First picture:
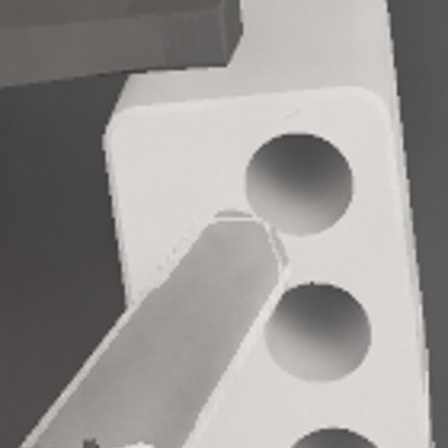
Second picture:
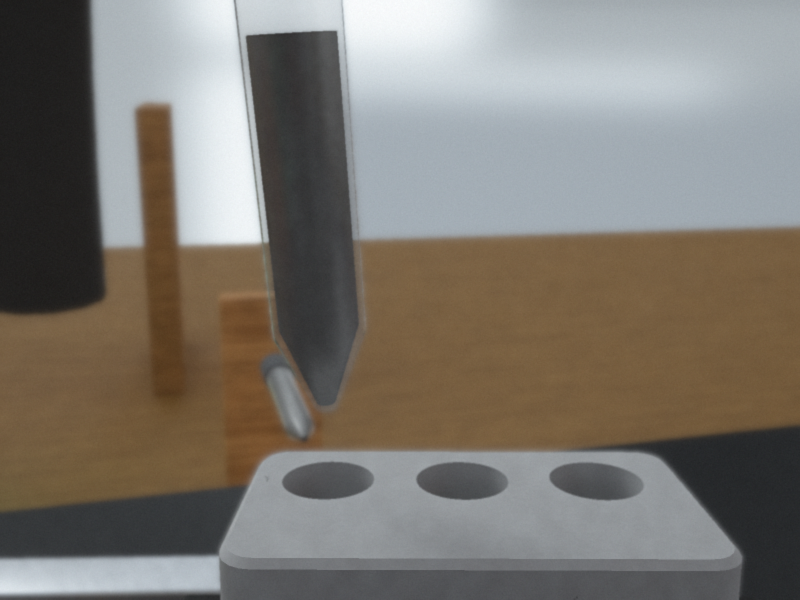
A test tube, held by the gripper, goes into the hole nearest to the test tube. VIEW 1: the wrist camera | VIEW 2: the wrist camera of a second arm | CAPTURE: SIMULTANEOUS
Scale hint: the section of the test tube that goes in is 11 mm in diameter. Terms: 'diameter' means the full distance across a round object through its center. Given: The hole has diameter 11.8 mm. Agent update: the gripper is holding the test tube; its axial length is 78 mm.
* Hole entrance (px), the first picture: (298, 184)
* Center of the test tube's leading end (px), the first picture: (257, 229)
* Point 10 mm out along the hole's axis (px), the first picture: (295, 219)
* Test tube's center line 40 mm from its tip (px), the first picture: (145, 396)
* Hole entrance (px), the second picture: (328, 479)
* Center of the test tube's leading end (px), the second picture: (326, 407)
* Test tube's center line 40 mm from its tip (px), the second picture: (294, 63)
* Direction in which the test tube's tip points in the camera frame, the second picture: [0.05, 0.94, 0.34]
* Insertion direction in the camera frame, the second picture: [0.00, 0.98, 0.18]
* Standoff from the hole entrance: 10.9 mm
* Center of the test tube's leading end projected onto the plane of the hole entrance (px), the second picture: (328, 492)
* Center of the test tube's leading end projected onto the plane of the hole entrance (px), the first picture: (263, 190)
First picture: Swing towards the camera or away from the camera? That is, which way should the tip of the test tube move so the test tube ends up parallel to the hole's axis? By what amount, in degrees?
Towards, 1°
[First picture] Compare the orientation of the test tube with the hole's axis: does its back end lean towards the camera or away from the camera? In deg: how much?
Towards, 1°
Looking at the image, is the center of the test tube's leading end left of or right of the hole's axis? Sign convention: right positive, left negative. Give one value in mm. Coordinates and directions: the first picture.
-3.7
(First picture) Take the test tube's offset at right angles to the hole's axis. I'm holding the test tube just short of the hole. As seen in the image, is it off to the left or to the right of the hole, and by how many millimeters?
To the left, 3.7 mm
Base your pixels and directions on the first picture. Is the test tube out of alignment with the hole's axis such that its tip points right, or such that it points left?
Right
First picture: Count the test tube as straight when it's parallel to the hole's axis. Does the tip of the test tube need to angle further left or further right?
Further left
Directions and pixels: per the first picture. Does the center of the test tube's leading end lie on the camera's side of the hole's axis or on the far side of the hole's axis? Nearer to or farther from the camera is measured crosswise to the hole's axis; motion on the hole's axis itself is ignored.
Far side
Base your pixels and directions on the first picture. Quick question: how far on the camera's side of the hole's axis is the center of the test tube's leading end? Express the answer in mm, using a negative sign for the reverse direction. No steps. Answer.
-1.3
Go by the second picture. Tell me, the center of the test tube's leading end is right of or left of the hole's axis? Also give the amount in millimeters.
Left, 0.1 mm
